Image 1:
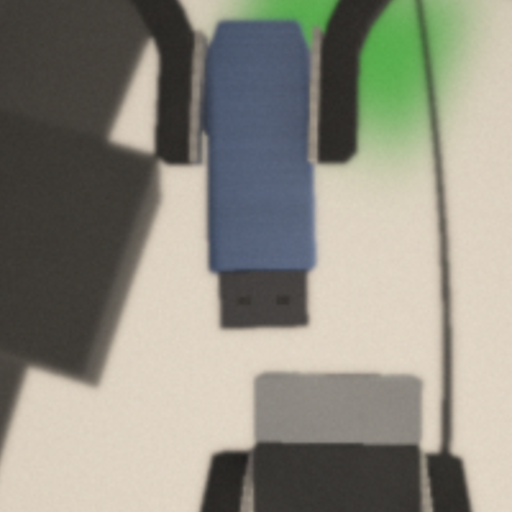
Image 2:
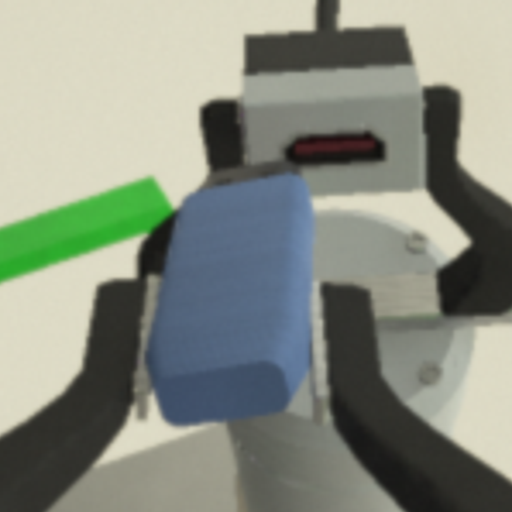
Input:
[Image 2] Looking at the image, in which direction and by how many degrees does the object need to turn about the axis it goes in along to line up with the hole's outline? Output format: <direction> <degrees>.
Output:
clockwise 9

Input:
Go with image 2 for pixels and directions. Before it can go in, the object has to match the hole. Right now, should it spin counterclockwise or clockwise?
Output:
clockwise

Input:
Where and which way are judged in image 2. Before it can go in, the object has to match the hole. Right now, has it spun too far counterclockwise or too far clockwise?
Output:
counterclockwise

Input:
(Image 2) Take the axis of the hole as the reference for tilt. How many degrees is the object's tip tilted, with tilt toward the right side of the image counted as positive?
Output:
3°

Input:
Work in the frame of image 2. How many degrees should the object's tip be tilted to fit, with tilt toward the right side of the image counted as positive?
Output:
-3°

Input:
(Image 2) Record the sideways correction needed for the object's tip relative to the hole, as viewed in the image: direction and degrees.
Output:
Left, 3°

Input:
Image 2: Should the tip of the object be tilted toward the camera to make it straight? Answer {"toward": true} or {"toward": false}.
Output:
{"toward": true}

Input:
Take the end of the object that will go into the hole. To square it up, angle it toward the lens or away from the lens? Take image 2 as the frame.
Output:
Toward the lens

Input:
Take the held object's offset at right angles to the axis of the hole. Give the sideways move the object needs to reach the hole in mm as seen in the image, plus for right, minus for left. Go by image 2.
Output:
+11.9 mm

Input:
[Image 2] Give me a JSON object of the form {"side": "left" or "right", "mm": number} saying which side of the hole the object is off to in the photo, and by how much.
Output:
{"side": "left", "mm": 11.9}

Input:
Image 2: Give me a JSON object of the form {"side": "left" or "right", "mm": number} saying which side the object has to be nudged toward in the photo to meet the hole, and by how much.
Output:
{"side": "right", "mm": 11.9}
